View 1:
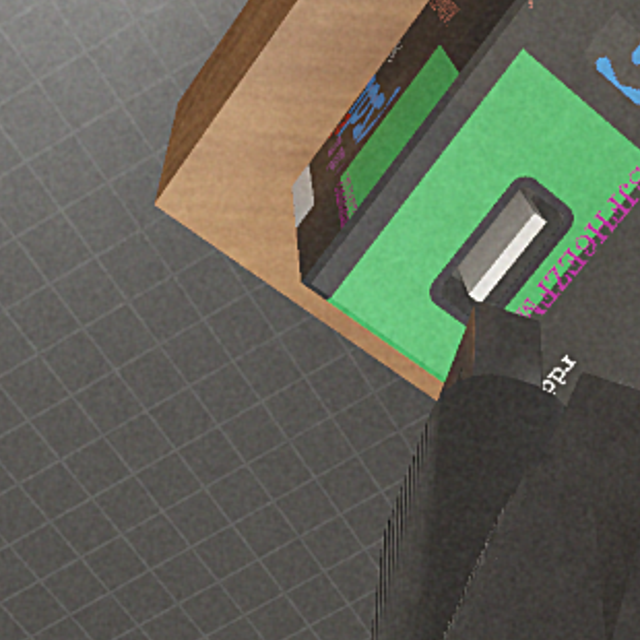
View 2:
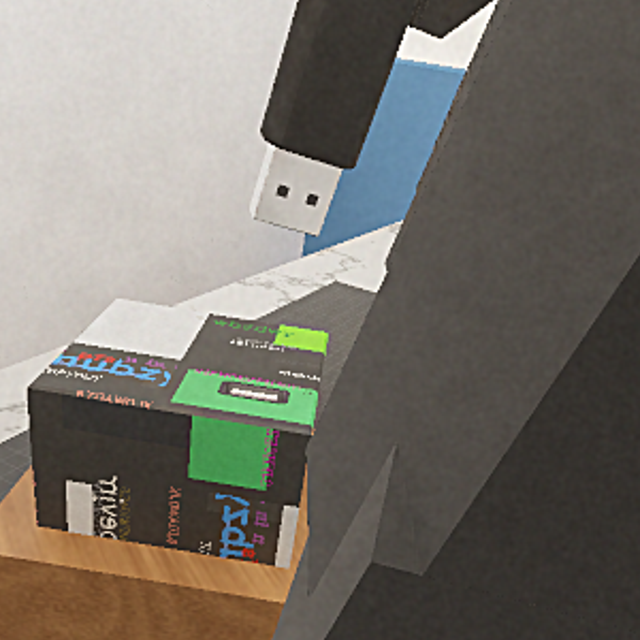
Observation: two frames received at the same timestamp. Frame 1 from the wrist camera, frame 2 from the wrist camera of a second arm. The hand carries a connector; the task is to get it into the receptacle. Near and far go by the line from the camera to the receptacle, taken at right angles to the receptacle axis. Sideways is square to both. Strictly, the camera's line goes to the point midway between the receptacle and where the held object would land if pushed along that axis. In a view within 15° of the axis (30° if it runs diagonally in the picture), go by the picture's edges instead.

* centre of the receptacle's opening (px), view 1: (501, 255)
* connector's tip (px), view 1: (478, 384)
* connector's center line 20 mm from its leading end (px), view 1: (472, 569)
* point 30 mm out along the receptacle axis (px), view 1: (565, 381)
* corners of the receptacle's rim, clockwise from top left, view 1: (523, 183), (566, 218), (479, 324), (436, 292)
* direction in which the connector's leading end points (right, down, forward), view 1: [0.00, -0.61, 0.79]
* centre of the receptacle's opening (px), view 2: (254, 392)
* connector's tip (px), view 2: (283, 223)
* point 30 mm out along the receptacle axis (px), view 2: (270, 246)
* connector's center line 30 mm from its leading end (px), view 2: (348, 28)
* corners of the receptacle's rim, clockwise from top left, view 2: (226, 382), (285, 391), (282, 402), (221, 392)
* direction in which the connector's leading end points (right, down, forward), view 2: [-0.33, 0.77, 0.54]
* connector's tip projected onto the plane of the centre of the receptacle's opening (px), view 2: (261, 409)
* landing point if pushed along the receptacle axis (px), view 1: (421, 229)

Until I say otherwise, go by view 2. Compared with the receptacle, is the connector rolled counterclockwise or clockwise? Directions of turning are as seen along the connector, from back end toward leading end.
counterclockwise

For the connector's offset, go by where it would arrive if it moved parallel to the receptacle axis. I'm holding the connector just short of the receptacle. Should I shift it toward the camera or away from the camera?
I should shift it away from the camera.

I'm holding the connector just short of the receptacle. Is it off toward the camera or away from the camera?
It's off toward the camera.

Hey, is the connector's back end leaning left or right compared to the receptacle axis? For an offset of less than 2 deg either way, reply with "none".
right

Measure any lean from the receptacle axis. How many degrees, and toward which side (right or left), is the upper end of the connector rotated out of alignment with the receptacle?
12° to the right

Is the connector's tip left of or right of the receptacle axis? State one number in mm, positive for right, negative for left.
1.8

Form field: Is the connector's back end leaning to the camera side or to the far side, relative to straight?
The back end leans 3° to the camera side.

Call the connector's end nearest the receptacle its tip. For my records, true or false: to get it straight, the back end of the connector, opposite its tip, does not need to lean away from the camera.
False
